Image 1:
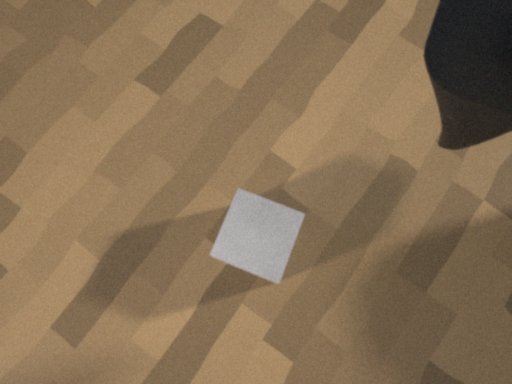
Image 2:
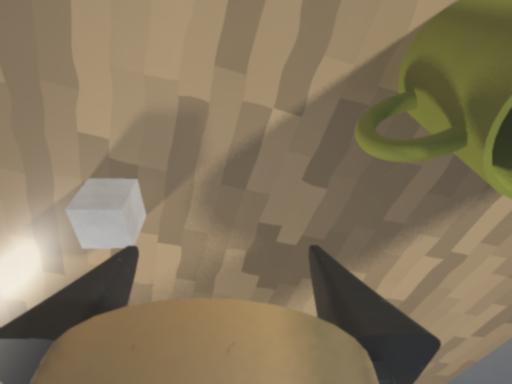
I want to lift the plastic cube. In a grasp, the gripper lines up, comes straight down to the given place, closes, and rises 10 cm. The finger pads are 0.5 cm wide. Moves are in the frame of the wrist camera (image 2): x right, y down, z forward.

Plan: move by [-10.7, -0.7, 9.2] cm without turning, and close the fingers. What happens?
A finger hits the plastic cube on the way in.

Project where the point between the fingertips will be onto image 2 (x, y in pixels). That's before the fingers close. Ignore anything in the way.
[86, 214]

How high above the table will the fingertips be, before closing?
0.9 cm

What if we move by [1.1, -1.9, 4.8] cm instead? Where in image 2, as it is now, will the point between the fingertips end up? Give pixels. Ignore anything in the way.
[253, 200]

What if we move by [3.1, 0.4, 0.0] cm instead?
[301, 258]
